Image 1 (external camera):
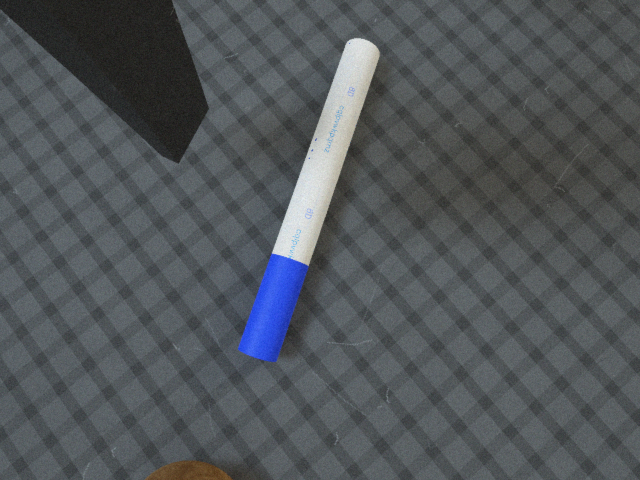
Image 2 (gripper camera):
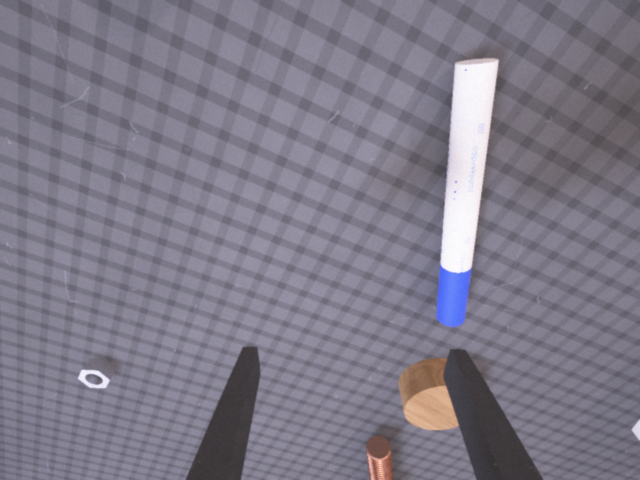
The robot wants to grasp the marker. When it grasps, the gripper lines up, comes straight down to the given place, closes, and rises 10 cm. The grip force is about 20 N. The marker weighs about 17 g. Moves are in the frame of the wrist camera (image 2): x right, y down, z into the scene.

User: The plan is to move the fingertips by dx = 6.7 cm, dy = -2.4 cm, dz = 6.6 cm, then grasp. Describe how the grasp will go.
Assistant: It slips out of the fingers as they lift.

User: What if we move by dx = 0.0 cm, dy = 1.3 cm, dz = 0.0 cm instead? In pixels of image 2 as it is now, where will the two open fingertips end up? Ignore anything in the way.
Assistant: (259, 395) and (446, 398)

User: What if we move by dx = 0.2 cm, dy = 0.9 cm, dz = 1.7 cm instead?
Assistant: (270, 367) and (435, 370)
